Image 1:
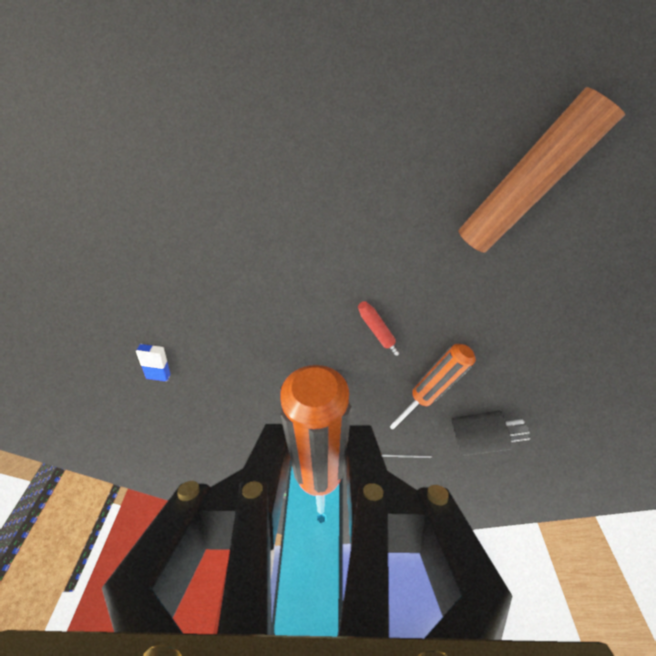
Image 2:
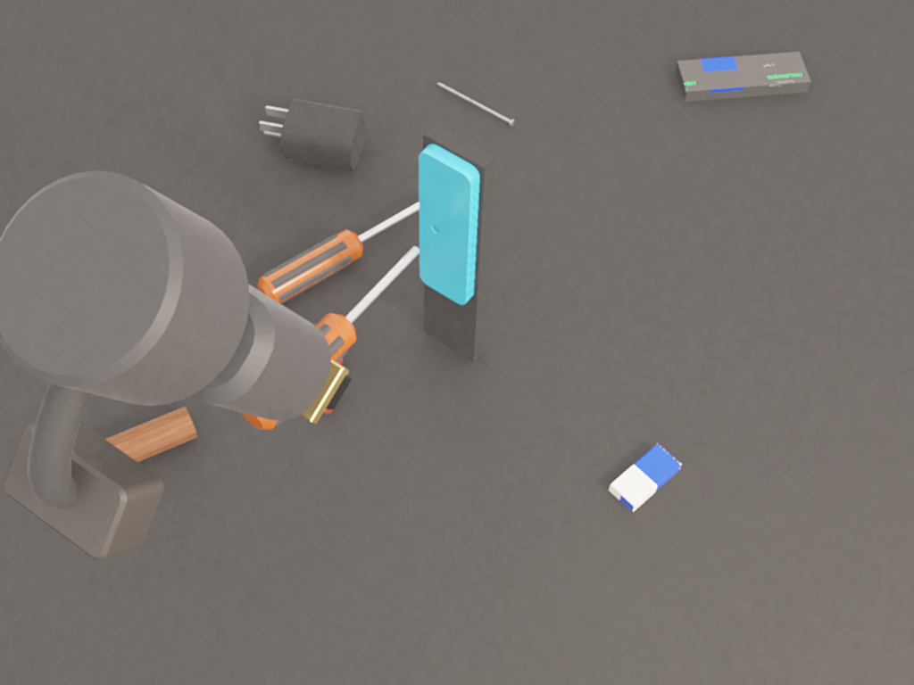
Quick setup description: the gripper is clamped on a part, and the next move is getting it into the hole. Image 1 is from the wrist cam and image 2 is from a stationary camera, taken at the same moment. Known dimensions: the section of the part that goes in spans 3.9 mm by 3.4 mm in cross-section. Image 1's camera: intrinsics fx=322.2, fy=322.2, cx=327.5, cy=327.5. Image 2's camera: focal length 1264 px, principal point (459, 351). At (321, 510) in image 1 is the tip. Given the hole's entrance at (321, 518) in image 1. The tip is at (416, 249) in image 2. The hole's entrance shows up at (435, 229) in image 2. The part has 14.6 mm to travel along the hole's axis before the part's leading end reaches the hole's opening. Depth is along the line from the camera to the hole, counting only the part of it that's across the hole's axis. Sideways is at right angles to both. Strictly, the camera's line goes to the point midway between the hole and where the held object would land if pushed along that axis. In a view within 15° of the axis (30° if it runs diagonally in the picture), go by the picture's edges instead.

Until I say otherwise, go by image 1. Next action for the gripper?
It's lined up and straight, so slide it straight in.
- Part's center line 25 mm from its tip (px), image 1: (320, 495)
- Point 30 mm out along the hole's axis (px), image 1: (320, 501)
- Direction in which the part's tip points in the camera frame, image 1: [0.00, 0.68, 0.74]
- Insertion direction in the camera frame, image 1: [0.00, 0.69, 0.72]
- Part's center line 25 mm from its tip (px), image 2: (384, 283)
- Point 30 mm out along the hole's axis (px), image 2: (396, 269)
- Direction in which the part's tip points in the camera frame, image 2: [0.58, -0.66, 0.47]
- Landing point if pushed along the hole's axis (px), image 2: (435, 229)
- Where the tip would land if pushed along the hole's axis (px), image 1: (321, 517)
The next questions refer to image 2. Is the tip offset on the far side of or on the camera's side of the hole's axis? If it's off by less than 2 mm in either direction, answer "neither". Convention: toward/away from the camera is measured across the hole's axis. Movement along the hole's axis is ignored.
neither
